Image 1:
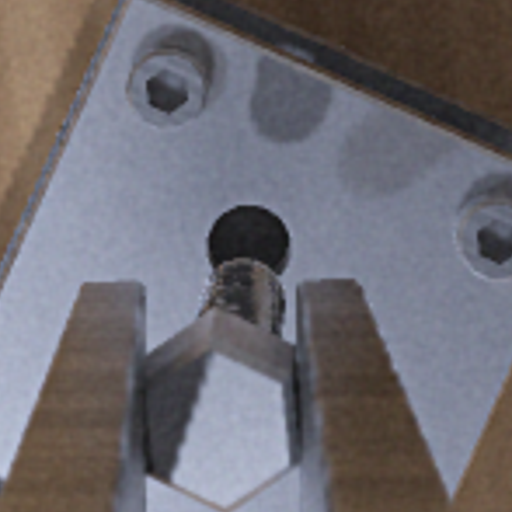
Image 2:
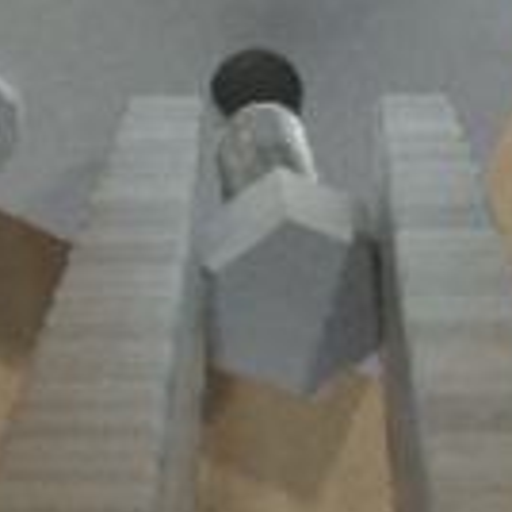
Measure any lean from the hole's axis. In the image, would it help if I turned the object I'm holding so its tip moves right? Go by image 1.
No
